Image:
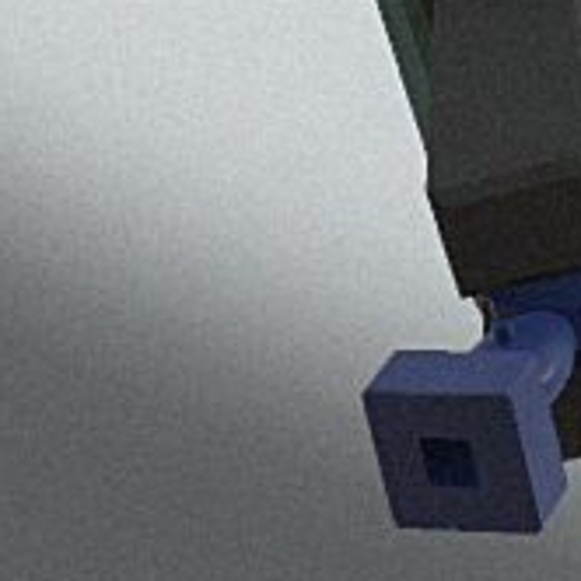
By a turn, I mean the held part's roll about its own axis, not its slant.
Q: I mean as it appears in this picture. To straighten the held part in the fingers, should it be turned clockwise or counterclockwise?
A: Counterclockwise
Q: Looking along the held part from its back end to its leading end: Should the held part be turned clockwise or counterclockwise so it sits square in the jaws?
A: Clockwise
